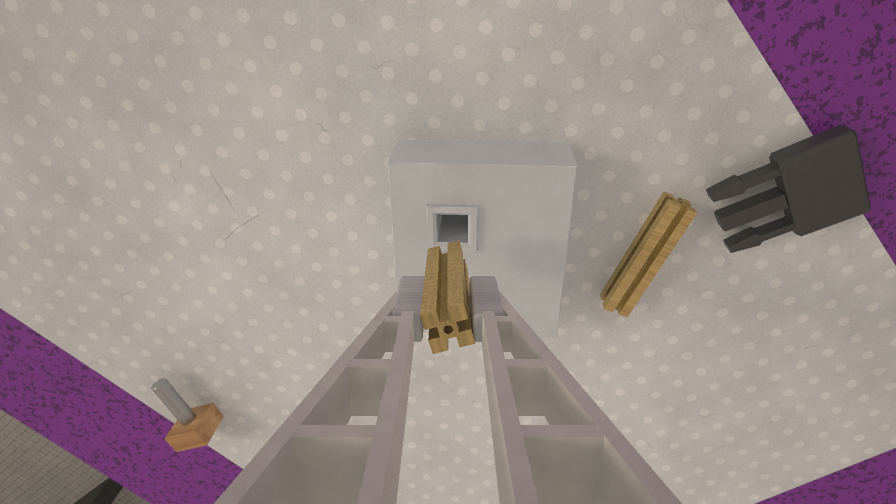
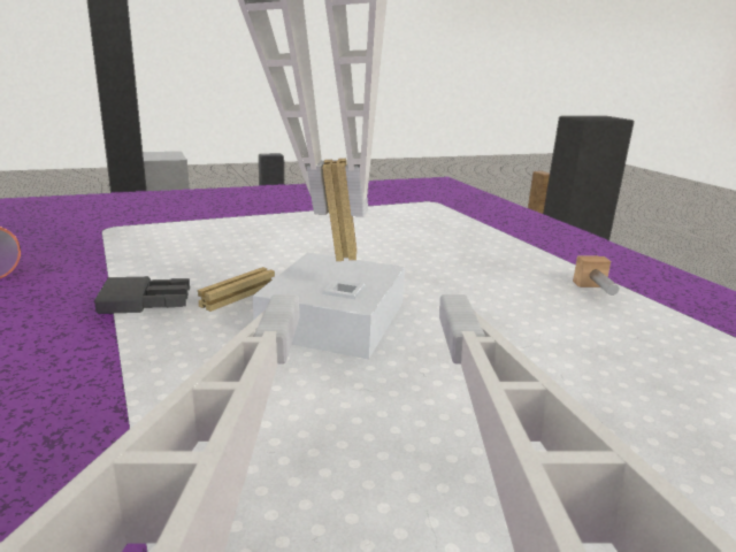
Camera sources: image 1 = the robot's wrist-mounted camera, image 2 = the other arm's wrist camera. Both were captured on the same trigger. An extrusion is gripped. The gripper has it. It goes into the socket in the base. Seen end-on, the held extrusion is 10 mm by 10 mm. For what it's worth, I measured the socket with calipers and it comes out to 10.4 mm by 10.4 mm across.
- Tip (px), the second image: (346,255)
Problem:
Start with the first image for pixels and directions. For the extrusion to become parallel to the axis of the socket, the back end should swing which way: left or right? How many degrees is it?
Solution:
3° left
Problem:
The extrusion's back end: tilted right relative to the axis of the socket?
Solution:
Yes
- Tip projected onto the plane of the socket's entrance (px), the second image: (345,285)
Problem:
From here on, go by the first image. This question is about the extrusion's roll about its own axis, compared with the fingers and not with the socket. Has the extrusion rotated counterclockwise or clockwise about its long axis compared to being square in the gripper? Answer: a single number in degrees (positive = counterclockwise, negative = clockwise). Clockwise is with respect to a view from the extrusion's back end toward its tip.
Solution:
16
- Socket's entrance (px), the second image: (344,286)
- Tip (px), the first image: (448,259)
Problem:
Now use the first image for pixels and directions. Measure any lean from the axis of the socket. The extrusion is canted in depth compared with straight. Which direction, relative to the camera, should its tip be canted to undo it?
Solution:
Toward the camera
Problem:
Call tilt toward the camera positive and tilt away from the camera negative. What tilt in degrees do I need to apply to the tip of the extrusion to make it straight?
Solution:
+12°
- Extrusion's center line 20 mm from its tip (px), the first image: (448,283)
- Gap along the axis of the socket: 16 mm
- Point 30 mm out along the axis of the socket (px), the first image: (444,279)
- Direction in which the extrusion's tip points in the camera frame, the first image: [0.00, -0.31, 0.95]
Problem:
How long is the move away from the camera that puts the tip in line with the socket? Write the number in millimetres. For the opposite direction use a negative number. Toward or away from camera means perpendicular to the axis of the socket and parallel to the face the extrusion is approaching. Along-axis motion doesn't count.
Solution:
-2
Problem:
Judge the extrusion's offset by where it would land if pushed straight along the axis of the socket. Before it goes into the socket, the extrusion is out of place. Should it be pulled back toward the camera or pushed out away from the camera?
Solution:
Pulled back
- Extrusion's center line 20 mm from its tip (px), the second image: (341,219)
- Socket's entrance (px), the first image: (452,230)
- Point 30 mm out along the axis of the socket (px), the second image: (346,228)
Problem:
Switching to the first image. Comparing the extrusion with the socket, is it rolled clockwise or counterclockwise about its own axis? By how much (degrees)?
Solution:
16° counterclockwise
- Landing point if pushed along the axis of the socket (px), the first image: (451,235)
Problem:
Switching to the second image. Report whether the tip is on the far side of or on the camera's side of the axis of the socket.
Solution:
Far side
